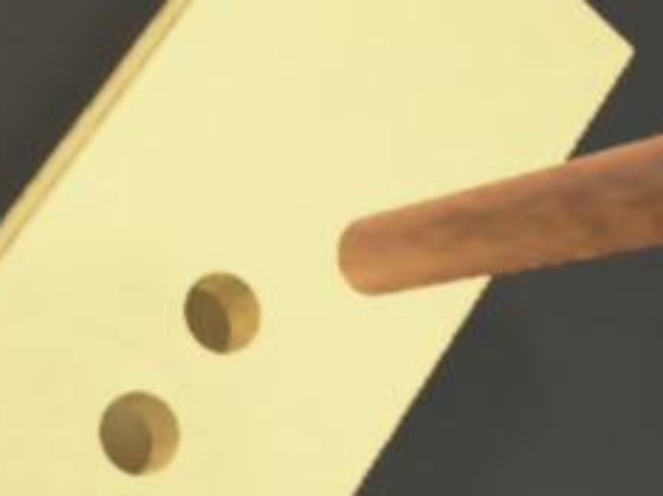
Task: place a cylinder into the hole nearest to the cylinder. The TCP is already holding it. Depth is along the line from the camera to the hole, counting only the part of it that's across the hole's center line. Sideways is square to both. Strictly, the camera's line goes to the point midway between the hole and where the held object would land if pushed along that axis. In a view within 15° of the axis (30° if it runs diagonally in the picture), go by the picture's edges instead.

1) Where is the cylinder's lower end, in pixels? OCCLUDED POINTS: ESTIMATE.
(371, 256)
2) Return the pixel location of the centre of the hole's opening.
(222, 313)
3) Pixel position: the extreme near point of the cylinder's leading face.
(339, 271)
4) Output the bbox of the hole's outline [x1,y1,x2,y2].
[183, 271, 261, 354]
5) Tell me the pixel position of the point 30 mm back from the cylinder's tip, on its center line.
(624, 199)
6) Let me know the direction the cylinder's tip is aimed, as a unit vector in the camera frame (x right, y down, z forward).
[-0.43, -0.01, 0.90]
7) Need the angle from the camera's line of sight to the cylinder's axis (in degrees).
34°
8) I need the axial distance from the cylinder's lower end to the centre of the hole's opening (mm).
24.6 mm
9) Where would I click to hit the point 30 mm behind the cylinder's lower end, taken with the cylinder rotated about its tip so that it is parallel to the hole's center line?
(591, 155)
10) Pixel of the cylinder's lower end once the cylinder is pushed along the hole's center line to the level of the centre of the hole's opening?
(249, 312)
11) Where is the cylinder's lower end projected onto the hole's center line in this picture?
(340, 257)
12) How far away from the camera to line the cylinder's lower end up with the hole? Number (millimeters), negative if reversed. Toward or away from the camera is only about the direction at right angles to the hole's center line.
-2.7
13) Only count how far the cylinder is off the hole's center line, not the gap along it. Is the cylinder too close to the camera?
No.
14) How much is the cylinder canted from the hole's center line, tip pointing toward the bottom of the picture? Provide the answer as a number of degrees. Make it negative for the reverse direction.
-7
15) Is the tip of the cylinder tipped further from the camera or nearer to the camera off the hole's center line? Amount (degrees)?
Nearer, 2°
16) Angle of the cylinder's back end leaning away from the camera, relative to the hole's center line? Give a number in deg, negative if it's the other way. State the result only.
2
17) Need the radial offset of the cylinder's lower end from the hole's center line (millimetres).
2.9 mm
